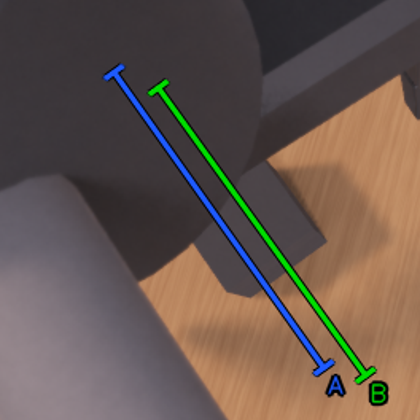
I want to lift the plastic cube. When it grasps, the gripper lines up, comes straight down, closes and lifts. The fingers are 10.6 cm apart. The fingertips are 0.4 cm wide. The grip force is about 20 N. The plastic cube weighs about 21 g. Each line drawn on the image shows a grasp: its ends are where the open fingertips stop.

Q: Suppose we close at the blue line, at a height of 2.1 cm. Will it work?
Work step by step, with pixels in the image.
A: Open fingertips: [114, 72] and [323, 367]
Way in: clear.
The fingers overlap it by 0.7 cm from their tips.
Width at the pads: 2.8 cm
Once gripped, the pads press on it head-on.
Weight: about 21 g
Center of mass: [252, 225], 0.6 cm horizontally from the middle of where it's gripped
The pads can hold that.
Answer: Yes
